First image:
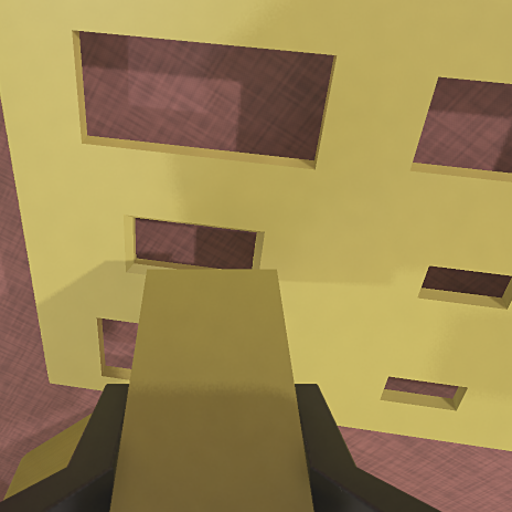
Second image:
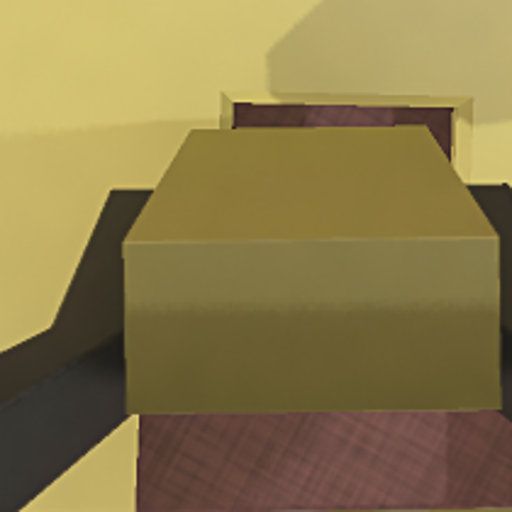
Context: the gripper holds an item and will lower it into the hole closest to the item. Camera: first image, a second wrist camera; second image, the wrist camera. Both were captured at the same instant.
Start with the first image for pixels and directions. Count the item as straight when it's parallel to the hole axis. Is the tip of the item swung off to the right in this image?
No.
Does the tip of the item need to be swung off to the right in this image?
Yes.
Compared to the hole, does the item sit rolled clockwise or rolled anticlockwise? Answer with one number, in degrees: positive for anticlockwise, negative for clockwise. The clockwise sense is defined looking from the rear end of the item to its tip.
3.2
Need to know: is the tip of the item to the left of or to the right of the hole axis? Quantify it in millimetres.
Right, 7.2 mm
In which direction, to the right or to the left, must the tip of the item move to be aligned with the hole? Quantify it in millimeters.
Left, 7.2 mm
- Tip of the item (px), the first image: [211, 290]
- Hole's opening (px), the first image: [191, 253]
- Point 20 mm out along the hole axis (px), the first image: [179, 305]
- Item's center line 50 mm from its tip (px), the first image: [211, 494]
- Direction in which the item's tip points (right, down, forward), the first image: [0.00, -0.54, 0.84]
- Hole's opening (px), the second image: [346, 163]
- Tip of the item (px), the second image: [309, 181]
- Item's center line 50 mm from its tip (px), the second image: [311, 291]
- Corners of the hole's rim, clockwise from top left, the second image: [234, 104], [460, 109], [456, 221], [229, 218]
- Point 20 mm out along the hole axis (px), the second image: [370, 193]
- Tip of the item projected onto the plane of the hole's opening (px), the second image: [298, 162]
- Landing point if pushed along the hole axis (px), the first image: [217, 256]
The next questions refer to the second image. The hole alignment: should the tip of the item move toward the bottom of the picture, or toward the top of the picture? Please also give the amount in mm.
Down, 0.4 mm
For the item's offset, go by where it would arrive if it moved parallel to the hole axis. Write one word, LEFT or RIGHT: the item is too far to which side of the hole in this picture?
LEFT
